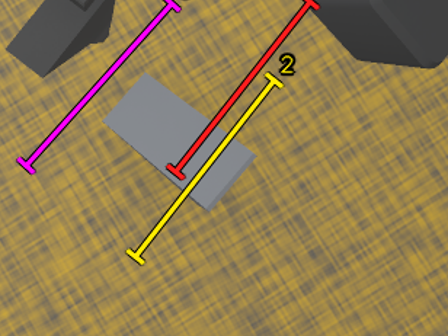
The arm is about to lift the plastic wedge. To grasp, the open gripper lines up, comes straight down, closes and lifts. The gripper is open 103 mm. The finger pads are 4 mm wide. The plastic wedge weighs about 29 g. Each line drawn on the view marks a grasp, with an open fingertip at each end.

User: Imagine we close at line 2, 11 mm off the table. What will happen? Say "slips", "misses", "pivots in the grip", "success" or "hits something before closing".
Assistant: success
